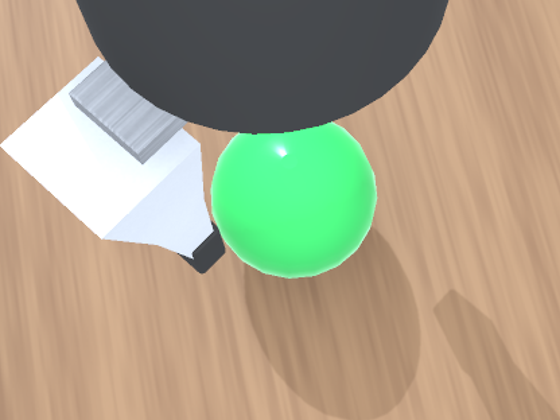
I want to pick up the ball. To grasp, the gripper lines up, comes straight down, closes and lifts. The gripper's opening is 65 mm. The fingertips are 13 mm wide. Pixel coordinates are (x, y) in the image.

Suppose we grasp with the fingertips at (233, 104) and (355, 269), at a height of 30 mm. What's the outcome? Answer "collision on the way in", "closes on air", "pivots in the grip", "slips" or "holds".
holds
